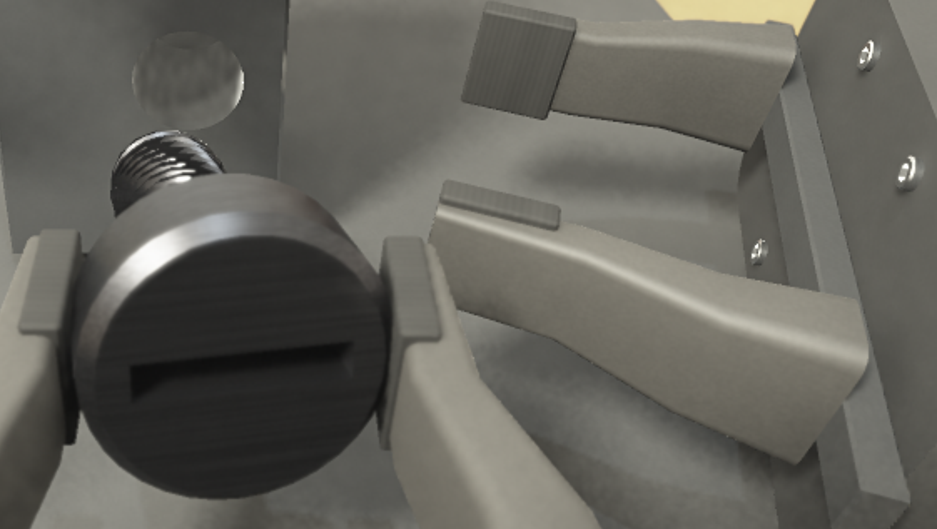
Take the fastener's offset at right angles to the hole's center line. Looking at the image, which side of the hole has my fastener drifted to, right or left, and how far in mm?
Left, 3 mm
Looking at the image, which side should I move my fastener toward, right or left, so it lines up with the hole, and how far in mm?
Right, 3 mm
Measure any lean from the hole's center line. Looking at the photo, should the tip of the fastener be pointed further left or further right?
It should be pointed further right.
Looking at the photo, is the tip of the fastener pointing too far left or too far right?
It's pointing too far left.
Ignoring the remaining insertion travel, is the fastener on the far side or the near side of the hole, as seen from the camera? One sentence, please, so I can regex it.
It is on the far side.
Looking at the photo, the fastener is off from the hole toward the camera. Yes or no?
No
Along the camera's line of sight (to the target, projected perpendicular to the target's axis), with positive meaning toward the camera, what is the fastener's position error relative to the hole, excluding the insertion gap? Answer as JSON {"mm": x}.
{"mm": -4}
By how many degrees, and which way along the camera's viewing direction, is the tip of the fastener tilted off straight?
15° away from the camera
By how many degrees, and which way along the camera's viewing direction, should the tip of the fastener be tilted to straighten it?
15° toward the camera
